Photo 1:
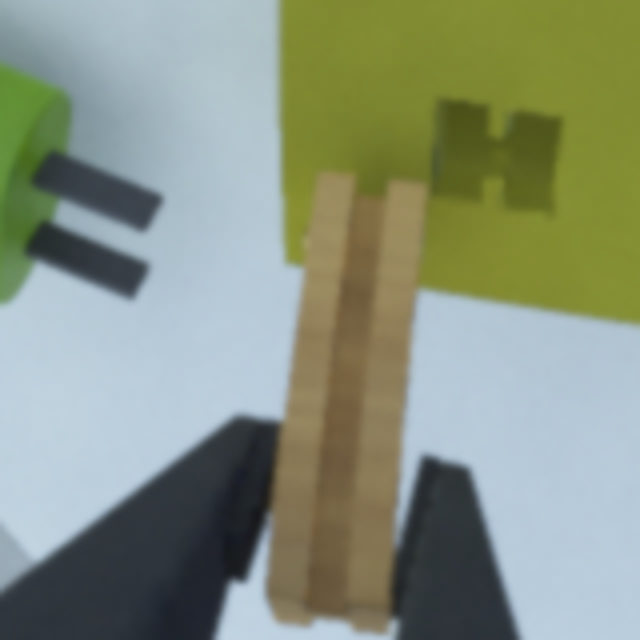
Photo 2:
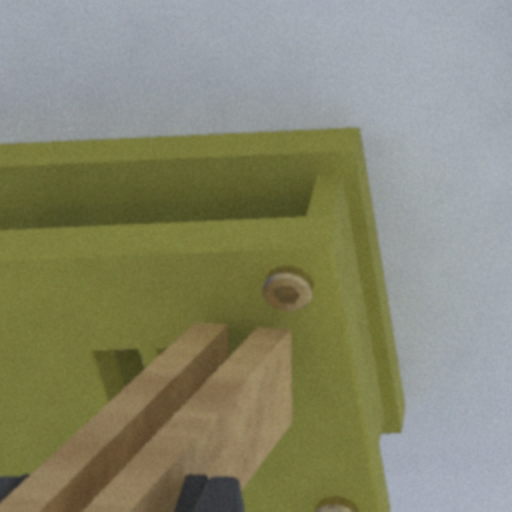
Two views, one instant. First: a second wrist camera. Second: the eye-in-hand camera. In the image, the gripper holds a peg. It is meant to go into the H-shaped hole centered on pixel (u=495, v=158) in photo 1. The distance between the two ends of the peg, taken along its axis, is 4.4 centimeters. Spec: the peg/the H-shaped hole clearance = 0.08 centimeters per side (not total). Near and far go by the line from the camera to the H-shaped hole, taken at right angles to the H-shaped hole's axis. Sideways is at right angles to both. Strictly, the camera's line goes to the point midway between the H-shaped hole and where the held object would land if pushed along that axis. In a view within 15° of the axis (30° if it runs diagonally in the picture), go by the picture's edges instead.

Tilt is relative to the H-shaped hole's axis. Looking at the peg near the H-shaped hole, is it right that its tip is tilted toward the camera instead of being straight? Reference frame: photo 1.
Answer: Yes

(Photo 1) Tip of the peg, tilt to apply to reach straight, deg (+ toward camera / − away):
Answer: -19°

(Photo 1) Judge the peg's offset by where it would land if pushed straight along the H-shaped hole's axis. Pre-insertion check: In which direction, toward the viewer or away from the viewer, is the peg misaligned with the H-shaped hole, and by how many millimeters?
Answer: Away from the viewer, 8 mm

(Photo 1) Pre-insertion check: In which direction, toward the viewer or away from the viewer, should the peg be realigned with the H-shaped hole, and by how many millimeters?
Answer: Toward the viewer, 8 mm

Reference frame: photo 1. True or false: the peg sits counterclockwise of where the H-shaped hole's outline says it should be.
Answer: False.

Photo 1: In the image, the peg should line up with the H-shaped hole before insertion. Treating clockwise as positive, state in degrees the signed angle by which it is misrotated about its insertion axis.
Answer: +3°

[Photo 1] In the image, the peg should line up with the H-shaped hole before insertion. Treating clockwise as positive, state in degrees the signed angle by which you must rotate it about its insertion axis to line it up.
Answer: -3°

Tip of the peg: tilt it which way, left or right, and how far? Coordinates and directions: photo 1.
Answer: 11° to the right

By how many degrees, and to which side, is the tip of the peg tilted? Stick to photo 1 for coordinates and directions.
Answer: 11° to the left

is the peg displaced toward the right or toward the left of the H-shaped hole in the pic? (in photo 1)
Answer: toward the left

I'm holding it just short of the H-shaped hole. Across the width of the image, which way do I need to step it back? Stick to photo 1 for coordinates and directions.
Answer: To the right.
